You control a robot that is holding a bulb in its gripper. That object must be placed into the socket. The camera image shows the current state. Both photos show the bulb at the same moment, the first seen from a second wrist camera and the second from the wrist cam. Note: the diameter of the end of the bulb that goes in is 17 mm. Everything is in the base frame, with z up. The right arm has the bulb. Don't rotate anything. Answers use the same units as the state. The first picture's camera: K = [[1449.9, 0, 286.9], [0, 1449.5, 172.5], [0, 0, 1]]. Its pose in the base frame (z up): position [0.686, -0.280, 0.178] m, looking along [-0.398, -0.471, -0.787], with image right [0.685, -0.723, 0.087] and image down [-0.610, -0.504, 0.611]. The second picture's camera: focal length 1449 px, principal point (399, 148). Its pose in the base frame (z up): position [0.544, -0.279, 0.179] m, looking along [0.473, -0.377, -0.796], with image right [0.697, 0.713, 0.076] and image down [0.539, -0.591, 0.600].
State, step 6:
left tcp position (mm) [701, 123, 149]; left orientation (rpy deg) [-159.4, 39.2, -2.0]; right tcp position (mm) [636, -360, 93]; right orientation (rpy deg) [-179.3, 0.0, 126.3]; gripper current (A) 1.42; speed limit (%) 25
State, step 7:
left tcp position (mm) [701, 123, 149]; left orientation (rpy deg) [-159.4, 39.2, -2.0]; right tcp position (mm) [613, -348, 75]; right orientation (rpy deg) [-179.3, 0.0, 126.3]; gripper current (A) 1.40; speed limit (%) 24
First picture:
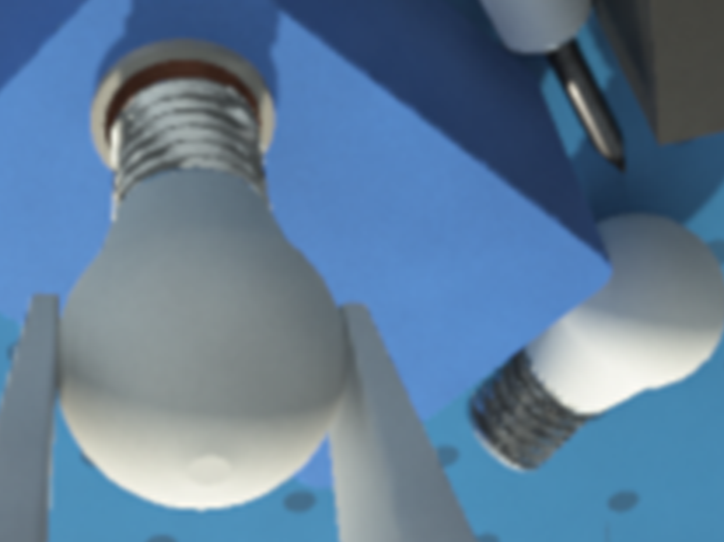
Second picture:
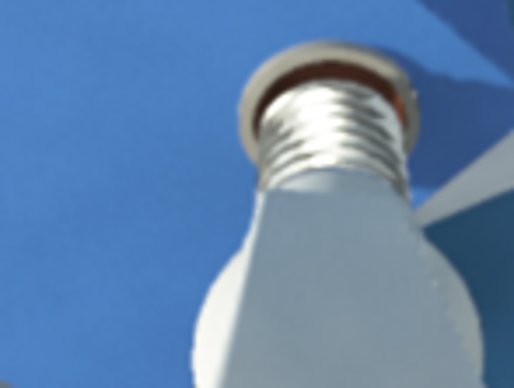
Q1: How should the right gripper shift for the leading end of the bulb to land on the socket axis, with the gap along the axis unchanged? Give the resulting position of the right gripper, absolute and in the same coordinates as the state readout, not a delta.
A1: [613, -348, 75]
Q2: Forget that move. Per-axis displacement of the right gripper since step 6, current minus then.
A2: [-23, 12, -18]
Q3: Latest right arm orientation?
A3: [-179.3, 0.0, 126.3]
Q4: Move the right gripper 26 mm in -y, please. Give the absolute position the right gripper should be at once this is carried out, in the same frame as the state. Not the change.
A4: [613, -374, 75]
